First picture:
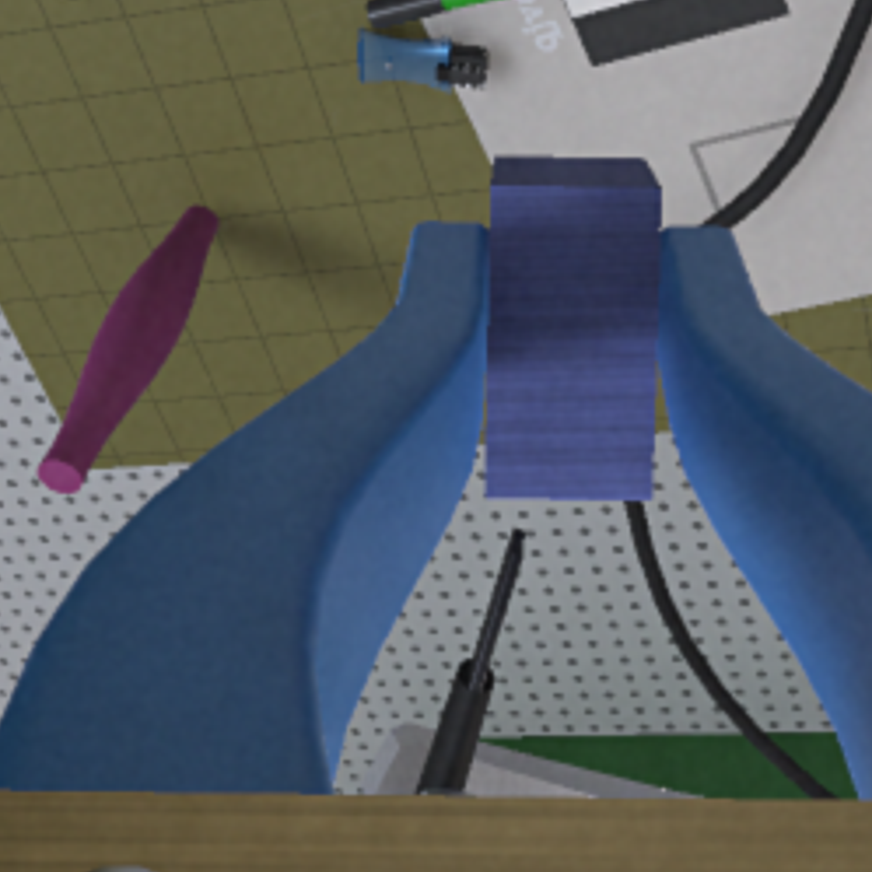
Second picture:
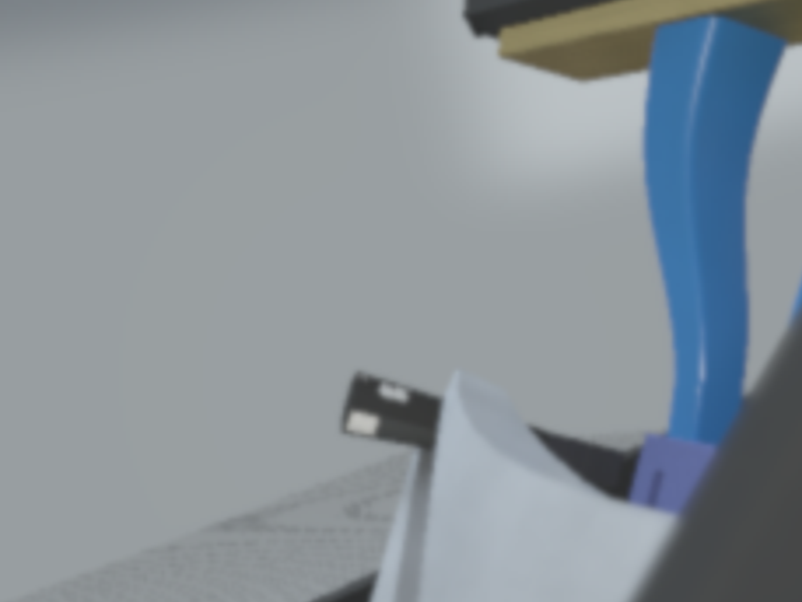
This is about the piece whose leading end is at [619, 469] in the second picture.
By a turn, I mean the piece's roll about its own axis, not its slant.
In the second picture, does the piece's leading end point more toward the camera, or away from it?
away

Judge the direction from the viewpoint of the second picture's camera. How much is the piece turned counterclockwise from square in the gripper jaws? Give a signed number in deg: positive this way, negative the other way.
21
